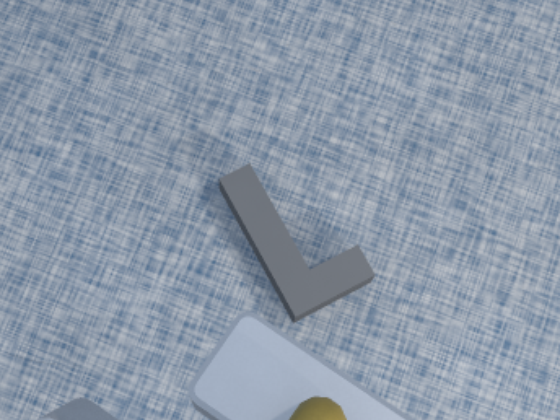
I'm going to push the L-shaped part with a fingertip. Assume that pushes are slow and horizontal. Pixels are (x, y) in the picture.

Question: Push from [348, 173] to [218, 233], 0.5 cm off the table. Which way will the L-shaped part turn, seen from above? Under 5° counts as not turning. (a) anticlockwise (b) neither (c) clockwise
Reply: a
